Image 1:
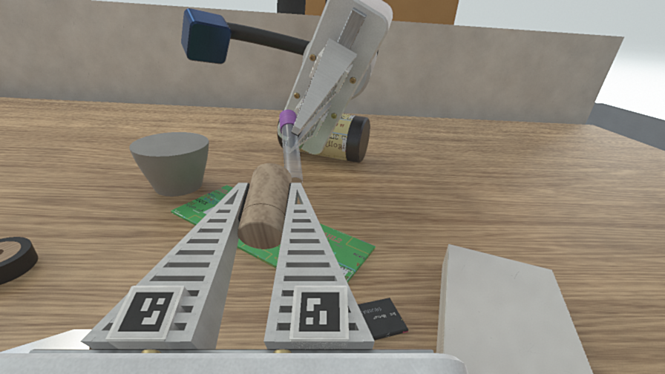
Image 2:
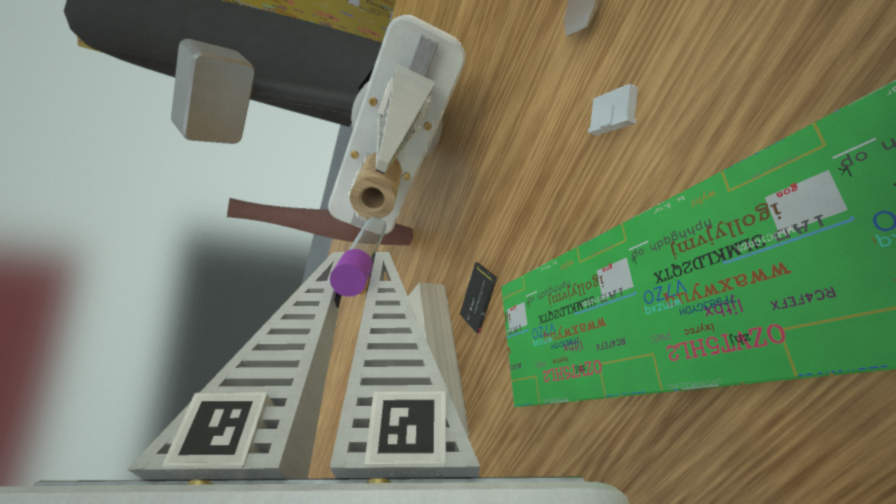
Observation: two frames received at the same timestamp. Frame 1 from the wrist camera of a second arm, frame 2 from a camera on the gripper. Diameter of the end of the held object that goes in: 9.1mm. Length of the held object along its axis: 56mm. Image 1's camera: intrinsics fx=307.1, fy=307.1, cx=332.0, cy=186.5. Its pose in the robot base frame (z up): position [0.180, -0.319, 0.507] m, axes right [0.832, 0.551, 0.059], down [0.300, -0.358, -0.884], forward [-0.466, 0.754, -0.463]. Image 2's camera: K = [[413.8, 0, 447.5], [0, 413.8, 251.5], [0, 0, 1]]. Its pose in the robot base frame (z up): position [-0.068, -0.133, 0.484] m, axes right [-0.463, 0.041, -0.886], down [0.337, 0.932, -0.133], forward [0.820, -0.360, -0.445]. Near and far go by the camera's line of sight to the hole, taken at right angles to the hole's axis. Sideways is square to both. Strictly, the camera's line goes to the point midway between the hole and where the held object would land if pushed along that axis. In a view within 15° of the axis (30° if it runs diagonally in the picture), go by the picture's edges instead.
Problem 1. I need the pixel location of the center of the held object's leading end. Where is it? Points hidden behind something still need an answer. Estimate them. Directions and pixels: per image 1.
(294, 182)

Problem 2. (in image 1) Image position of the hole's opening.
(272, 177)

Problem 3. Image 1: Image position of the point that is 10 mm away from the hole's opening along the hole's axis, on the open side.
(275, 164)

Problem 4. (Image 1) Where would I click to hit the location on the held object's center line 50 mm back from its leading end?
(288, 122)

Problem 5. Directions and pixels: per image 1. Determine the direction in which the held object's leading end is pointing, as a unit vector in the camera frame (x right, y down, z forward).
[0.15, 0.75, -0.64]

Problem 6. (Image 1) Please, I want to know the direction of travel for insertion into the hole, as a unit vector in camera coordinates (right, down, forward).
[0.00, 0.71, -0.71]

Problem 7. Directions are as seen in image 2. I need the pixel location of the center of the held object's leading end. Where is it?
(376, 225)

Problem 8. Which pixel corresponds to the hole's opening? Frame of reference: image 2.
(372, 199)

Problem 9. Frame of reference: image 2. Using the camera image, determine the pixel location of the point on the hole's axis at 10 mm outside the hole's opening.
(369, 209)

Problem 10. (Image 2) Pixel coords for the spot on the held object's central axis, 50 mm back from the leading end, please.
(351, 272)

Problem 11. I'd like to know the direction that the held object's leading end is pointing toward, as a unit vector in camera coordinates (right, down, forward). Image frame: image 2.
[-0.01, -0.36, 0.93]

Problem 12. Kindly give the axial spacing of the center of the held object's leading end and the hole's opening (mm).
2.1 mm

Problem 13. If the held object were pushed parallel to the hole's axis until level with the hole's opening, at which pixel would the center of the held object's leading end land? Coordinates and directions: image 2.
(376, 223)

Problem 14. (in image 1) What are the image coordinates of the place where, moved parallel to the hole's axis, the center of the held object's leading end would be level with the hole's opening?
(293, 185)

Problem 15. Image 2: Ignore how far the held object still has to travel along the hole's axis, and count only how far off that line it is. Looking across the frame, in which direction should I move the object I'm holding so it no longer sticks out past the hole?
To the left.

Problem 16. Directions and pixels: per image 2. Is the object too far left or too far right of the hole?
right

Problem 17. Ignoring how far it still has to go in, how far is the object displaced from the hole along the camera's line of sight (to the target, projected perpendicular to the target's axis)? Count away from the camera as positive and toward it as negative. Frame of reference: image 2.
+10.6 mm

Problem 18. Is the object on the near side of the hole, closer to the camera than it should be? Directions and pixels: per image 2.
No

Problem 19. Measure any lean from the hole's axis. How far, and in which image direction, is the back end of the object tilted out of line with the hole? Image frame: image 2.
4° to the left

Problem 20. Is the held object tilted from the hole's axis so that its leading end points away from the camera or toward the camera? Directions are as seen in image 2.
Away

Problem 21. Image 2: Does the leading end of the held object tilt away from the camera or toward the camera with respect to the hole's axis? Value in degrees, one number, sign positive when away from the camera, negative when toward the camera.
+9

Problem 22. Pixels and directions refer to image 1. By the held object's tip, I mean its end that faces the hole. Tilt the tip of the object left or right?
Left

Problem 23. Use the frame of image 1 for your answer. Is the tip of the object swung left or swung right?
It's swung right.
